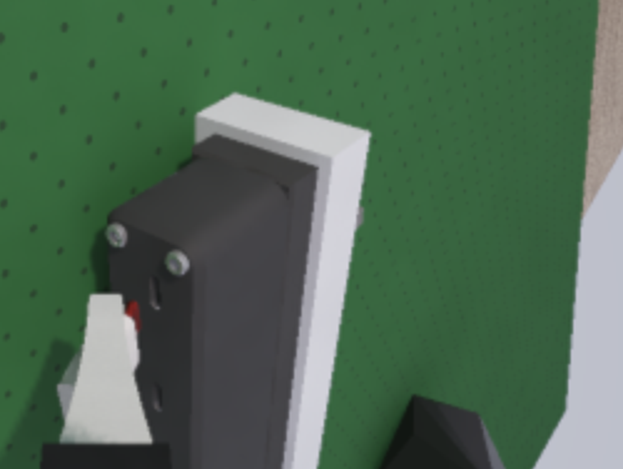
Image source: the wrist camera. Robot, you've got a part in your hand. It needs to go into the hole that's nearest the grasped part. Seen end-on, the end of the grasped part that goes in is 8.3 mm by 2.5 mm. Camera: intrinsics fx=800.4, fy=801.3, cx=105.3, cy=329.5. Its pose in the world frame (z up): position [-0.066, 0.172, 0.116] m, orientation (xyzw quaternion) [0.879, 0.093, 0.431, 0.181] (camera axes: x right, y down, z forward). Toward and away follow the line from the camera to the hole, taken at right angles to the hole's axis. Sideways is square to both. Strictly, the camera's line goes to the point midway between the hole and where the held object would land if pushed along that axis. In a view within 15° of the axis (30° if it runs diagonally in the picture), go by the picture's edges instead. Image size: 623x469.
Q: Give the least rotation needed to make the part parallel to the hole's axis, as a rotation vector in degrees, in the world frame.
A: [10, -16, -6]
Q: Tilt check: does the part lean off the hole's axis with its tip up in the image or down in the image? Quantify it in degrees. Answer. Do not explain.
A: 18 degrees up
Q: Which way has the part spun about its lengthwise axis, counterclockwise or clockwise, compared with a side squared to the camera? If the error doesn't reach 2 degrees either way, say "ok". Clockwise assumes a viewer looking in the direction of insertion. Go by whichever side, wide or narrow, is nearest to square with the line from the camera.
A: Counterclockwise
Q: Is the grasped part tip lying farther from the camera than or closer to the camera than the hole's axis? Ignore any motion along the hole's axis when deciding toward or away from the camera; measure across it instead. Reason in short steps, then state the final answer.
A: Tip at [134, 314], hole at [155, 292]
Gap along the axis ≈ 10.3 mm
Pushed straight in, it lands at [167, 291]
Its miss has a component of 10.5 px closer to the camera
Scale that way ≈ 2.85 px/mm
Offset = 10.5 / 2.85 = 3.7 mm
Final answer: Closer
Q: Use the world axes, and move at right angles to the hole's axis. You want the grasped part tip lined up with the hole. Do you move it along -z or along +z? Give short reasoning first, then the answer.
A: Move down in the image ≈ -1.3 mm, along [0.36, -0.56, 0.74]
Move farther from the camera ≈ 3.7 mm, along [0.40, -0.63, -0.67]
z: -1.3 × 0.74 + 3.7 × -0.67 = -3.4 mm
Final answer: -z
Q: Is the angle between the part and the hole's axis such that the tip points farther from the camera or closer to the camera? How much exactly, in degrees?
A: 8 degrees farther
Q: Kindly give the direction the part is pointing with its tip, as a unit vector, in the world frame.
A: [0.74, 0.59, -0.32]
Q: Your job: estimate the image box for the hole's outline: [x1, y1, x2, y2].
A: [149, 275, 160, 308]
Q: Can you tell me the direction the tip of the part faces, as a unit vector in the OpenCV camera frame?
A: [0.41, -0.66, 0.62]
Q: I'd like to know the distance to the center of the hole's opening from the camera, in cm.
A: 17.3 cm
